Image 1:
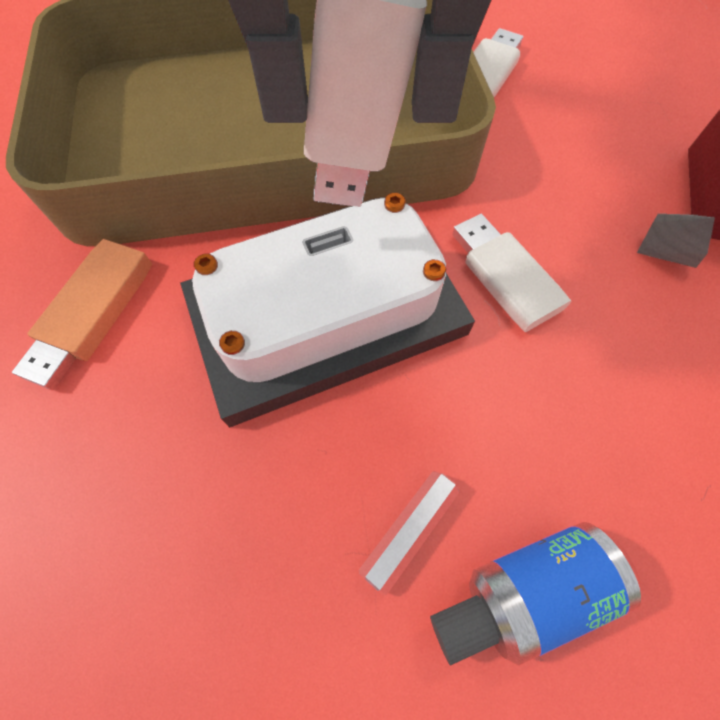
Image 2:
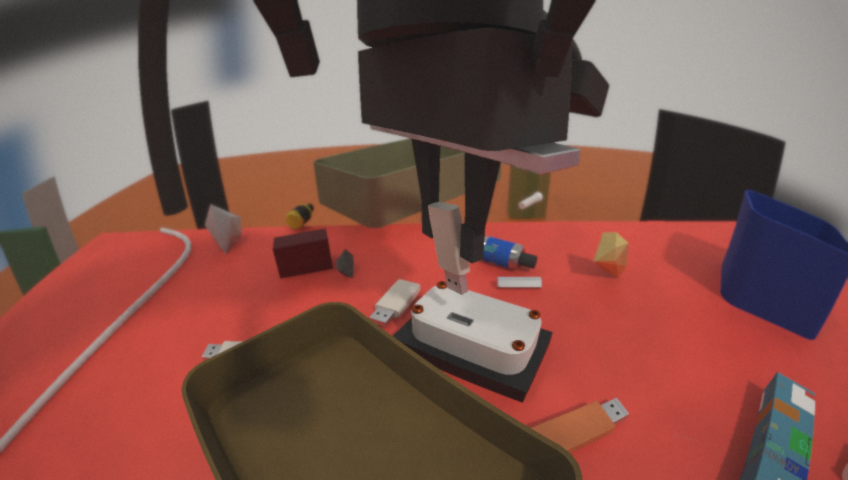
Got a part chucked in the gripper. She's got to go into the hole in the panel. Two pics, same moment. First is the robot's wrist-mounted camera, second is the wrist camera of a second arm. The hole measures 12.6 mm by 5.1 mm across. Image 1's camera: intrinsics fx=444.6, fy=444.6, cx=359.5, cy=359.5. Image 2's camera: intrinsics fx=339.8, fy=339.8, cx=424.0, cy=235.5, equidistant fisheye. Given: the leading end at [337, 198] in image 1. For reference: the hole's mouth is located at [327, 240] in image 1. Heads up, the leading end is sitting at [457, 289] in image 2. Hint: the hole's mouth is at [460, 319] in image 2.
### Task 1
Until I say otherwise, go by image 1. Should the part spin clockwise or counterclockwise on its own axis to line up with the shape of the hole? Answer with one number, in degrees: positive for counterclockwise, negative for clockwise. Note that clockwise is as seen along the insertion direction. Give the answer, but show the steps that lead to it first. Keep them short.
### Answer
Across its leading end, its midline runs from [313, 194] to [360, 201]
Matched to the hole, that would run from [315, 201] to [359, 195]
So it's rolled about 23° clockwise
Final answer: 23

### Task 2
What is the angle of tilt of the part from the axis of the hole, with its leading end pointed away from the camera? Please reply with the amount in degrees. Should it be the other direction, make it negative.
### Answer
-3

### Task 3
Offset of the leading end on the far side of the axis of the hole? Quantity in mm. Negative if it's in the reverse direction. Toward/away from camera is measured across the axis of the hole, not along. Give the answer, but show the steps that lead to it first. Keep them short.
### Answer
Image 1: leading end at [337, 198], hole at [327, 240]
Image 2: leading end at [457, 289], hole at [460, 319]
Let g be the gap along the axis, d the offset away from image 1's camera, and s the offset to the right in image 1
s ≈ 3.5 mm
In image 1 it looks 10.1 mm out along the axis: 0.64 g + 0.77 d - 0.02 s = 10.1
In image 2 it looks 14.8 mm out along the axis: 0.76 g - 0.48 d + 0.45 s = 14.8
Solving: g = 16.9 mm, d = -0.8 mm
Final answer: -0.8

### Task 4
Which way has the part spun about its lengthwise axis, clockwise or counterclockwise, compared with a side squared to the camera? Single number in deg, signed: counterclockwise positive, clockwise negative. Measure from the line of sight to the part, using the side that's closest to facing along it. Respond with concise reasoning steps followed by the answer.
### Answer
Across its leading end, its midline runs from [313, 194] to [360, 201]
Square to the camera, that would run from [314, 193] to [360, 203]
So it's rolled about 6° counterclockwise
Final answer: 6
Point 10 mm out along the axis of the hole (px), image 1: [325, 216]
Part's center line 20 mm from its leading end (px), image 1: [350, 124]
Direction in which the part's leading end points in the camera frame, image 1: [-0.18, 0.47, 0.86]
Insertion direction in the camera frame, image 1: [0.00, 0.41, 0.91]
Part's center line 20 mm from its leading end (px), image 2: [451, 254]
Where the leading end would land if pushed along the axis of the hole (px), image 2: [456, 315]
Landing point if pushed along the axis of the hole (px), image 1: [340, 242]
